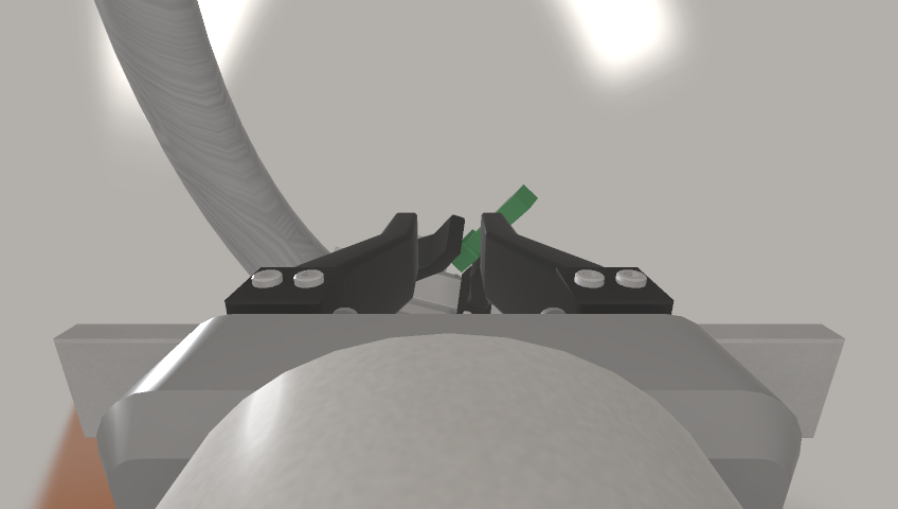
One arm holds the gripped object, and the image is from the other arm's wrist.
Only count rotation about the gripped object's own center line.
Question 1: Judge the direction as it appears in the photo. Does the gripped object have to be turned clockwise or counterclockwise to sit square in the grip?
counterclockwise

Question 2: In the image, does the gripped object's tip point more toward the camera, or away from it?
toward

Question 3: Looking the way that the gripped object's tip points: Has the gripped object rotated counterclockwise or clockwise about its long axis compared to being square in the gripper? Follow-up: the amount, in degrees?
counterclockwise, 29°
